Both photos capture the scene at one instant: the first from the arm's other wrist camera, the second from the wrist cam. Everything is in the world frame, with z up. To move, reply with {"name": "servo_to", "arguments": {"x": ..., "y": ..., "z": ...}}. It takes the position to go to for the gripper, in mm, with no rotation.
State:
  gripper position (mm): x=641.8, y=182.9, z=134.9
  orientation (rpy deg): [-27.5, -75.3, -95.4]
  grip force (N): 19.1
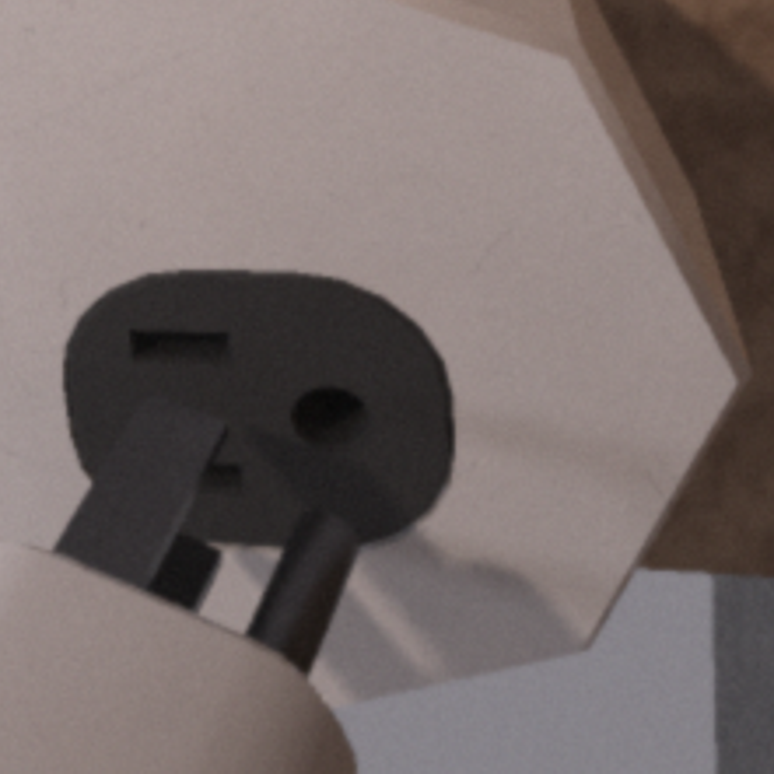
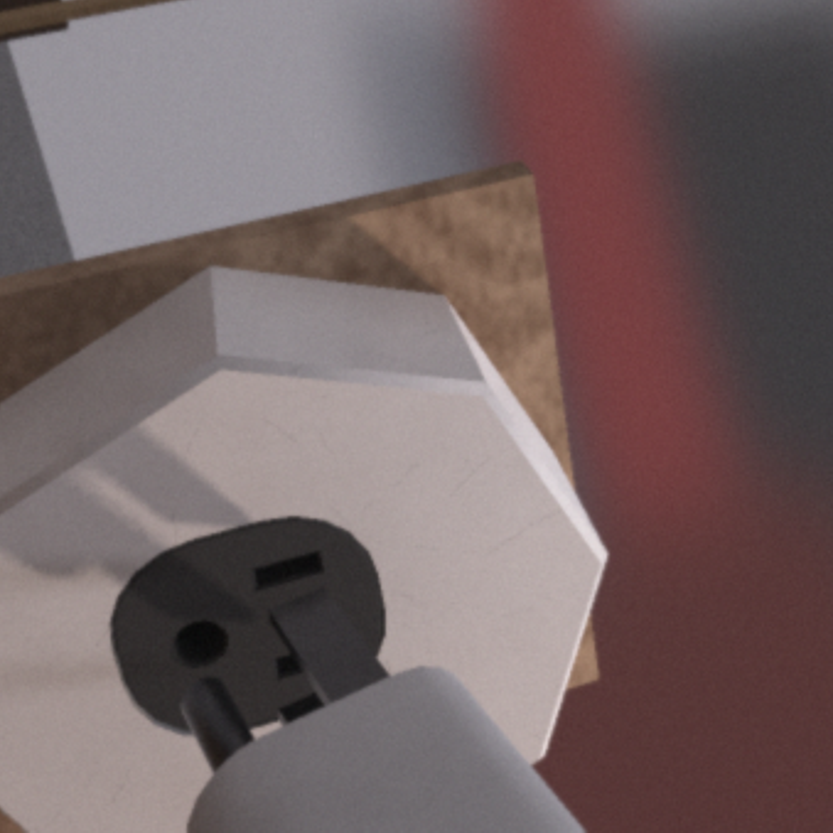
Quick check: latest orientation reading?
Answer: [-27.5, -75.3, -95.4]
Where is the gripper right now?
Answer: x=641.8, y=182.9, z=134.9
